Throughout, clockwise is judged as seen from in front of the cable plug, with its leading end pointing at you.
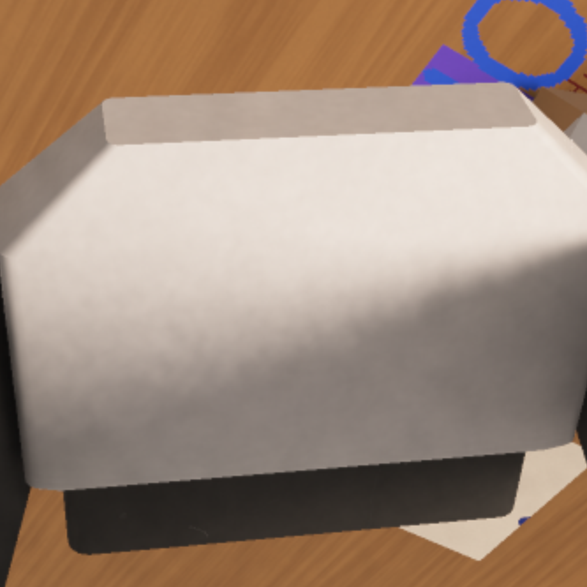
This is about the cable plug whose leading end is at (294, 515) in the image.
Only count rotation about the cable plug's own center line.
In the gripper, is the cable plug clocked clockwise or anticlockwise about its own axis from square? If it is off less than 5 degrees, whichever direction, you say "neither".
clockwise

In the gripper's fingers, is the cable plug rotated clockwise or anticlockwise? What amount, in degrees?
9 degrees clockwise
